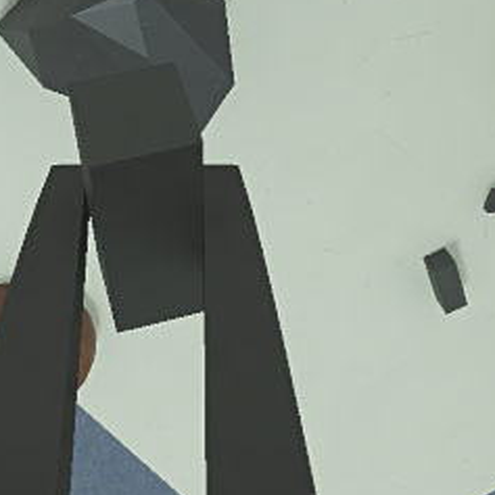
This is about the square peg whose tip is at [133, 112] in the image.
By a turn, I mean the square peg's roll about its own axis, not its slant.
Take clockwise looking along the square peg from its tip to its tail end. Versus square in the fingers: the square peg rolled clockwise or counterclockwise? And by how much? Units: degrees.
15° counterclockwise
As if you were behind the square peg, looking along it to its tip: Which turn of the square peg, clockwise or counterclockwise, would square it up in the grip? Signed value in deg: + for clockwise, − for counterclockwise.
-15
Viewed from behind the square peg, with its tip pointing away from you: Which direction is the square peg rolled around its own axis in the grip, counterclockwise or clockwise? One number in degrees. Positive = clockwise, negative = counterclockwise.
15
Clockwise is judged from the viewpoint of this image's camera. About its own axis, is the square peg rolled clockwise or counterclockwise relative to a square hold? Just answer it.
counterclockwise
